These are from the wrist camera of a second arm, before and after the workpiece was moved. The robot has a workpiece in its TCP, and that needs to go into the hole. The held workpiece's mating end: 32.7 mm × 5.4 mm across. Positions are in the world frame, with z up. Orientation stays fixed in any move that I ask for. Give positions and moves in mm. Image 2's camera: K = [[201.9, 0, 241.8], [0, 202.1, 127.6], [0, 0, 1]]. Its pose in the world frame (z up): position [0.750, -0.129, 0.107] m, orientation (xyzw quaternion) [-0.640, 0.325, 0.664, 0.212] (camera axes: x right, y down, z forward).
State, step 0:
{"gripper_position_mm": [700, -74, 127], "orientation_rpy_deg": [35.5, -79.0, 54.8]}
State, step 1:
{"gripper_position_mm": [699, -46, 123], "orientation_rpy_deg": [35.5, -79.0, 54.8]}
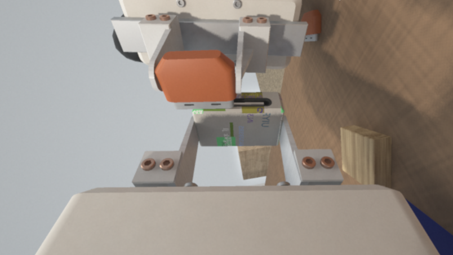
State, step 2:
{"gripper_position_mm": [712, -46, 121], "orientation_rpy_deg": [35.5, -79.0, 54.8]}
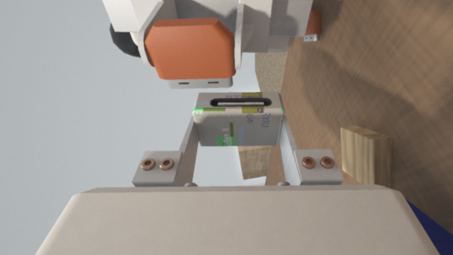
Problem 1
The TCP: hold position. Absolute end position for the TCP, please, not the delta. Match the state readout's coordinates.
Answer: [712, -46, 121]

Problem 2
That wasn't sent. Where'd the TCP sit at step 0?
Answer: [700, -74, 127]
